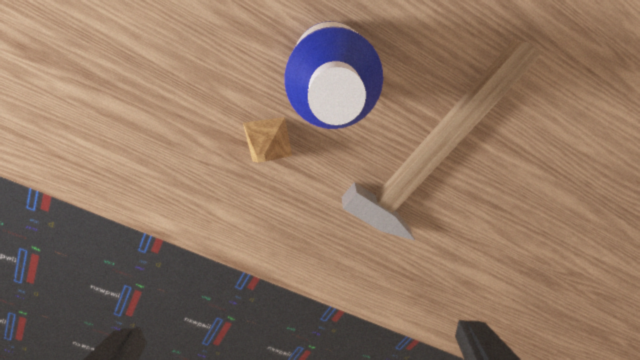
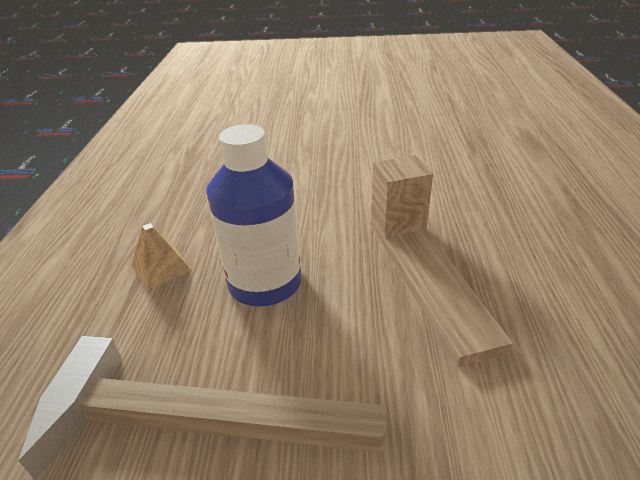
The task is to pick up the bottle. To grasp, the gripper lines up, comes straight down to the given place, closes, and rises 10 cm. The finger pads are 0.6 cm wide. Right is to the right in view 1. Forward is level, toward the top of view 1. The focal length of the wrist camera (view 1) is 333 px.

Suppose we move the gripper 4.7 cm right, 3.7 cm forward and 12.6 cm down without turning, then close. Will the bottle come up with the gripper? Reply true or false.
false

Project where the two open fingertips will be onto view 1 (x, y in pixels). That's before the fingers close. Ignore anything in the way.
(323, 83) and (470, 78)
